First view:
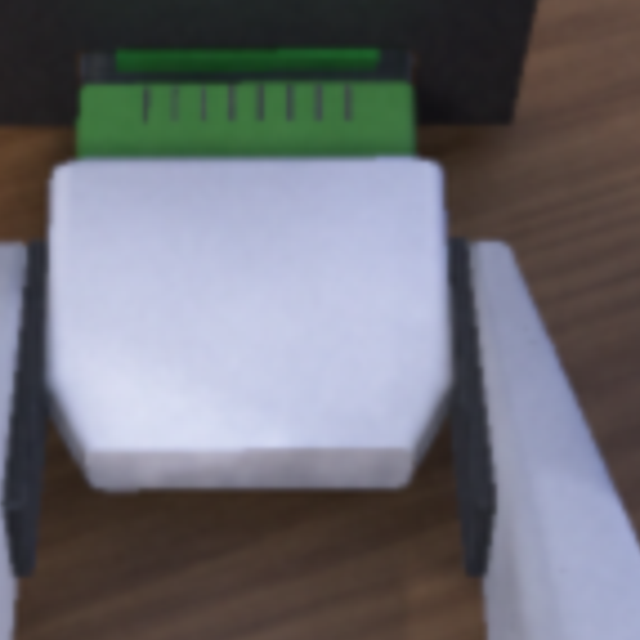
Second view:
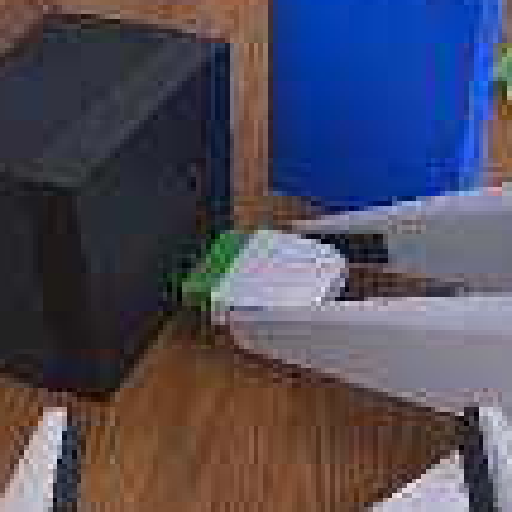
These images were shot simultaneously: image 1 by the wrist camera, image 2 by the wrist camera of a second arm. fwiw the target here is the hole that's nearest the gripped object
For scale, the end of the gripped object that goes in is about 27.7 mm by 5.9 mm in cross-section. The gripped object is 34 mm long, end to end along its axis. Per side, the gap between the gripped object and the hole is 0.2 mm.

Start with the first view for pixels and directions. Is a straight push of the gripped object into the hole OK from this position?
Yes. It's lined up and straight, so slide it straight in.
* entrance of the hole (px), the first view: (246, 72)
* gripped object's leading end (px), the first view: (246, 101)
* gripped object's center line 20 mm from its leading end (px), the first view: (248, 310)
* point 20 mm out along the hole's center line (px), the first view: (247, 277)
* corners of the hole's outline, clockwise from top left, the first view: (78, 51), (414, 48), (409, 92), (84, 94)
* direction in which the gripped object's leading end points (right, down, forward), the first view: [0.00, -0.89, 0.46]
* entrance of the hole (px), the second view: (194, 262)
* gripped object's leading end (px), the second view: (204, 264)
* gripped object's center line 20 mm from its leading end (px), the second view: (277, 284)
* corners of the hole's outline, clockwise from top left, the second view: (217, 222), (218, 241), (169, 303), (168, 284)
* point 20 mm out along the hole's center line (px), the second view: (266, 281)
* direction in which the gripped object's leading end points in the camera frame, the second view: [-0.92, -0.30, 0.26]
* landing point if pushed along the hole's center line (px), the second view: (194, 262)
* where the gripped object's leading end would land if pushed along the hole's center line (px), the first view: (246, 72)
